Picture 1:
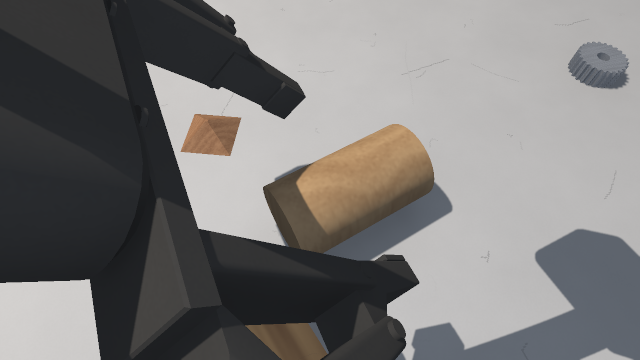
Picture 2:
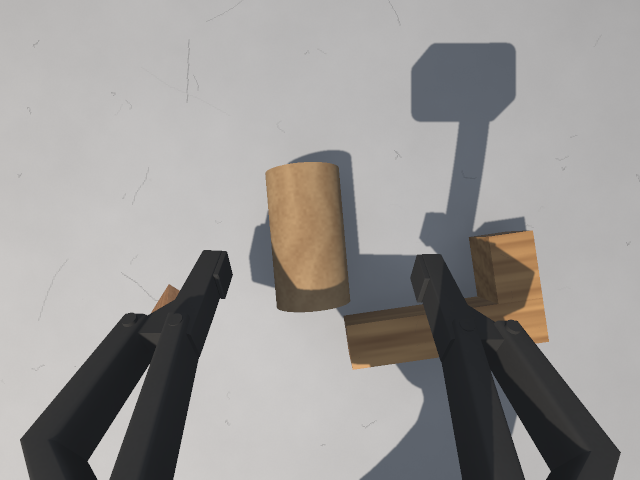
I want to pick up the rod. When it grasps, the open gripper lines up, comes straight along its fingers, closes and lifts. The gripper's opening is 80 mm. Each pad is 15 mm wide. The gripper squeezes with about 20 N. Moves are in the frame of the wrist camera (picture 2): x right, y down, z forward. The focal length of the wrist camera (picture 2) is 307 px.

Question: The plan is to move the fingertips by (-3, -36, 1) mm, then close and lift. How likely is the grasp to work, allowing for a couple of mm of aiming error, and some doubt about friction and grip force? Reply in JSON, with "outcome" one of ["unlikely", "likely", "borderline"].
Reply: {"outcome": "unlikely"}

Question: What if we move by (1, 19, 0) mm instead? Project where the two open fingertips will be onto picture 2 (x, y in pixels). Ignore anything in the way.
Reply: (232, 306) and (415, 309)

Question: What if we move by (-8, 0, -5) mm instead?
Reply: (207, 263) and (397, 267)

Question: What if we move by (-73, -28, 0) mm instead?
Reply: (64, 198) and (246, 201)

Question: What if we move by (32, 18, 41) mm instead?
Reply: (307, 288) and (446, 291)

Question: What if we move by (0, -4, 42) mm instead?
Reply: (251, 250) and (391, 253)

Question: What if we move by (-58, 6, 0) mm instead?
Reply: (98, 276) and (280, 280)

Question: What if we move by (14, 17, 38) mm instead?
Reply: (275, 287) and (418, 290)
